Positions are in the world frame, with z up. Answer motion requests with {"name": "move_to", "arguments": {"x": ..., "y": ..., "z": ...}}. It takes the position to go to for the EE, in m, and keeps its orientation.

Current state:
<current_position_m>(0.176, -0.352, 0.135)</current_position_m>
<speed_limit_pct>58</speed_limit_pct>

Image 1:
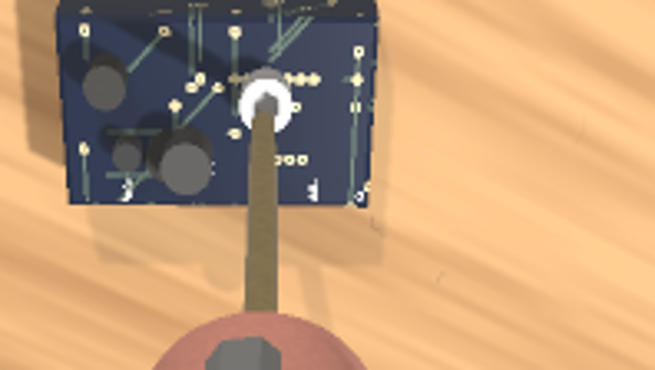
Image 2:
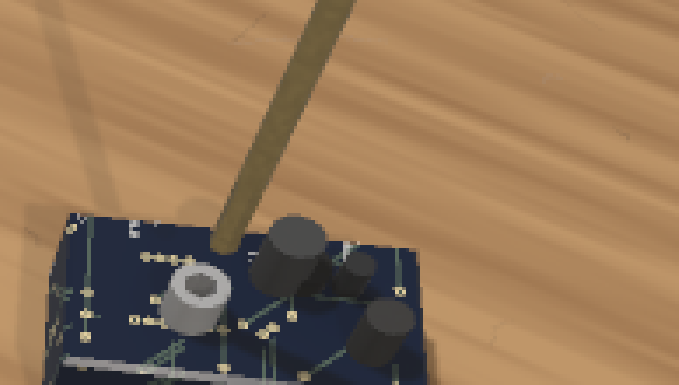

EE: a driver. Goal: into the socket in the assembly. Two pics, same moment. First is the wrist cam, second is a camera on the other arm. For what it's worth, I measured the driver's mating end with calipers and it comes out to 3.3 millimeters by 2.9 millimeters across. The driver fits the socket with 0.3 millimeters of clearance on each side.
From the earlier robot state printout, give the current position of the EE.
(0.176, -0.352, 0.135)
